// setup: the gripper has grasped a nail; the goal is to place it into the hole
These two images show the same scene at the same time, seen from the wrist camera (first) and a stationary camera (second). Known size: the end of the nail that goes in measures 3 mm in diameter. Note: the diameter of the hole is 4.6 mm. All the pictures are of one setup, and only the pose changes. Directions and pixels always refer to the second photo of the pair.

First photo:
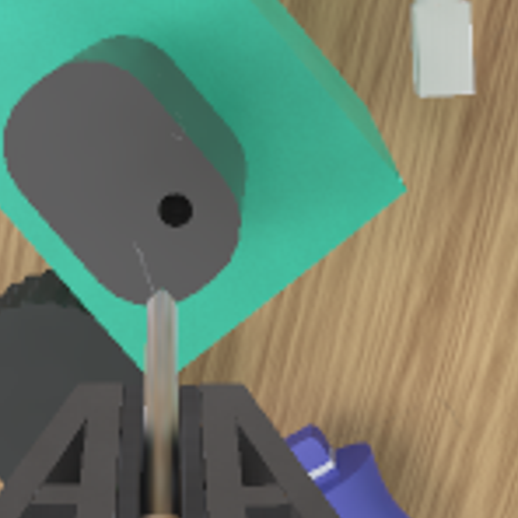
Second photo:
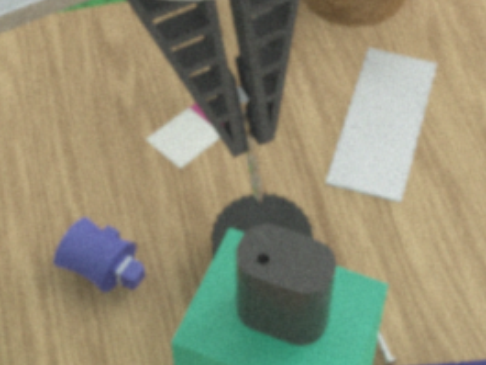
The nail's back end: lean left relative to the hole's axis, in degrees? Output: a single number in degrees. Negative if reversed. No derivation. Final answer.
7.5
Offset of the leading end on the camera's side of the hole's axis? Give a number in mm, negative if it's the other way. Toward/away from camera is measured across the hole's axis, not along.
0
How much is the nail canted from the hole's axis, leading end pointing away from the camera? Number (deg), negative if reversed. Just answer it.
-3.9
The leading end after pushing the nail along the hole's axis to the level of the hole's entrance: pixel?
x=258, y=257

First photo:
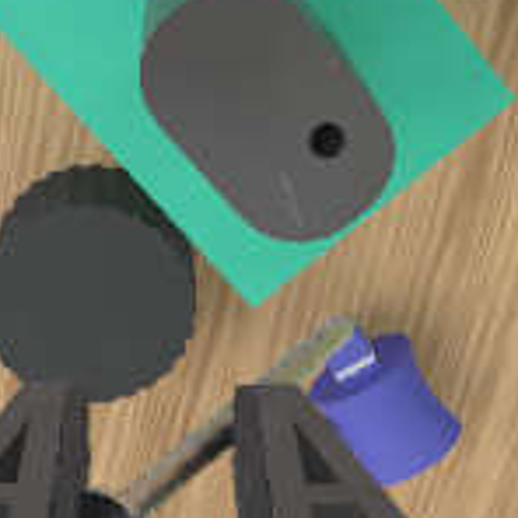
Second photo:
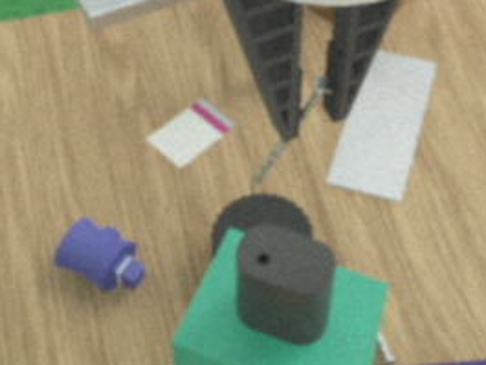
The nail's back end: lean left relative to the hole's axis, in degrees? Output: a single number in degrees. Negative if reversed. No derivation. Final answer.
-27.1
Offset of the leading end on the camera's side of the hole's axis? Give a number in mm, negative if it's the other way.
-9
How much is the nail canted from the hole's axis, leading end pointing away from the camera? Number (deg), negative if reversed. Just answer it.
-12.6
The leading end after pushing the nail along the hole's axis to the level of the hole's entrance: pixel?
x=249, y=236

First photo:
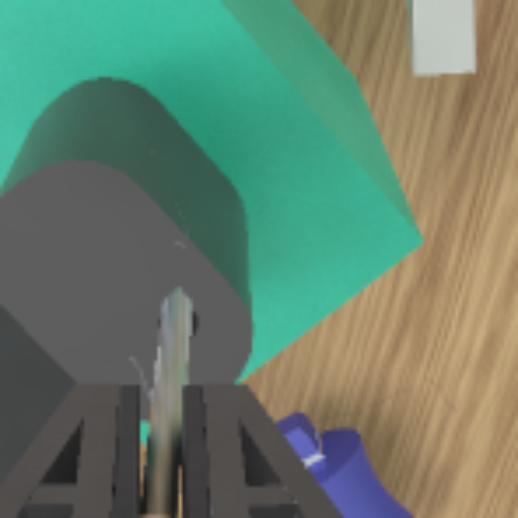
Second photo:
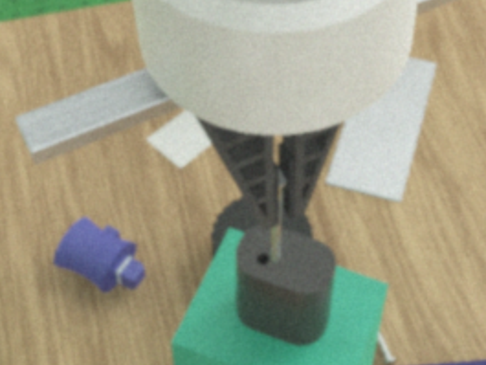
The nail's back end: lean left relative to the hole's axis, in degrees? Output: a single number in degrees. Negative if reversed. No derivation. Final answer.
-0.3
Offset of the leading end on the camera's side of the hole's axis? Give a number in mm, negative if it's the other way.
8
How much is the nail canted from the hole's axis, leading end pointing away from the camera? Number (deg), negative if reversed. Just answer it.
-0.3
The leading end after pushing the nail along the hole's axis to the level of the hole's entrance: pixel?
x=273, y=278

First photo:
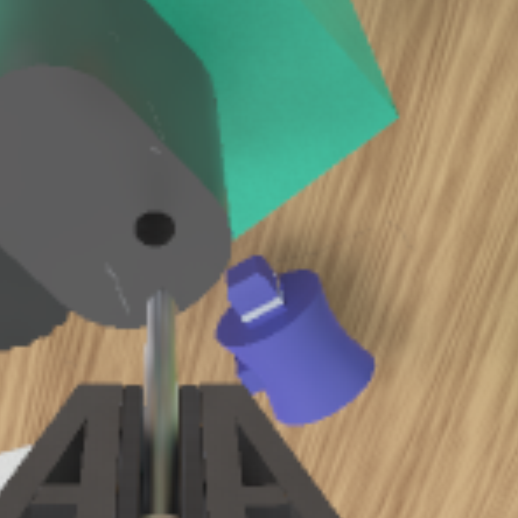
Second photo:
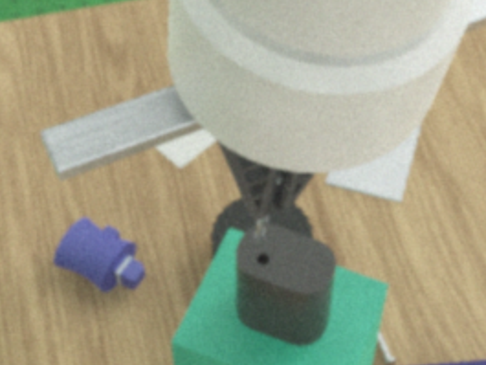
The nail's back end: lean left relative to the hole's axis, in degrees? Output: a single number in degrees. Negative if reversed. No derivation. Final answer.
-5.2
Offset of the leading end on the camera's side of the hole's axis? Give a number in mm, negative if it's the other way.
-2
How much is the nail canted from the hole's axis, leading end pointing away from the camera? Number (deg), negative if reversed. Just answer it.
8.2
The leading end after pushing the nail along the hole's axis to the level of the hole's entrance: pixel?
x=257, y=253

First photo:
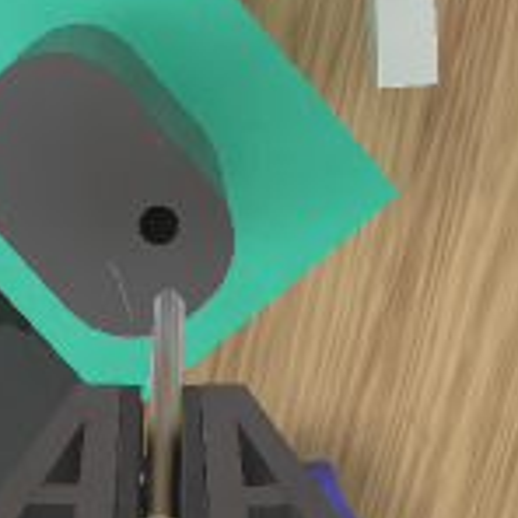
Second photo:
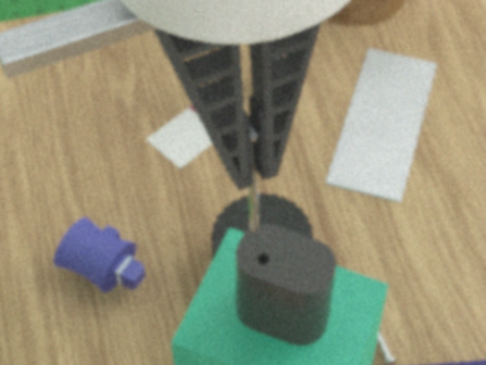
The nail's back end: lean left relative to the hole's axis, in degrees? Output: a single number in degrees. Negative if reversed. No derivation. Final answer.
2.2
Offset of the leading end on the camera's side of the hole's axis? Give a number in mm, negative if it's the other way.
-3
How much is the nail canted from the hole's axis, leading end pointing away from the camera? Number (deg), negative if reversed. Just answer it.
-7.0
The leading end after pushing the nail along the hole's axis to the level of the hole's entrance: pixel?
x=254, y=250
